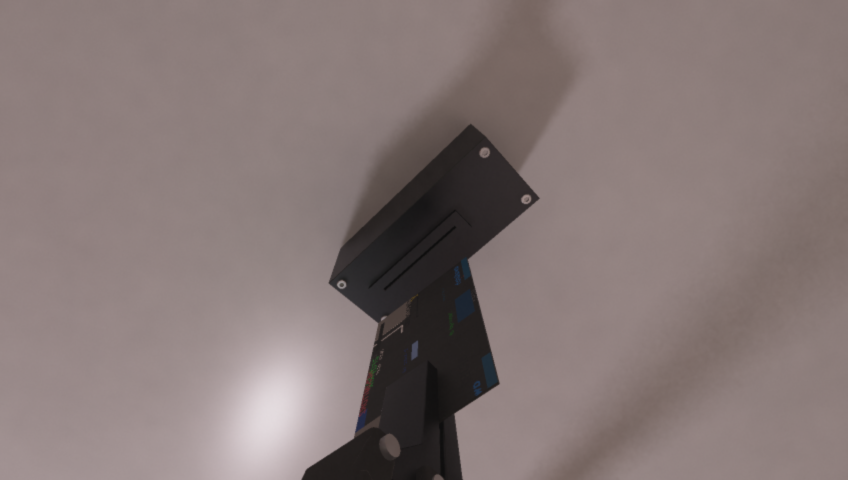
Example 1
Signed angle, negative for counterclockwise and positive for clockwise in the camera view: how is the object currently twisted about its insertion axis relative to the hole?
4°
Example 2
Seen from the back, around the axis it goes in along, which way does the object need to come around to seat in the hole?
Counterclockwise
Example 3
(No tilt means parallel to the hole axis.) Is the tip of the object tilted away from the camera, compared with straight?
Yes
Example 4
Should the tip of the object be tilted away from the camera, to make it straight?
No
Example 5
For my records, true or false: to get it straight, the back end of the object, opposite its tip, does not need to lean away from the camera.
False
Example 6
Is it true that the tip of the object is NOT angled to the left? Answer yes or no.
yes
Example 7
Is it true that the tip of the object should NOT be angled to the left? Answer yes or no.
no
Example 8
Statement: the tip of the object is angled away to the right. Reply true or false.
true
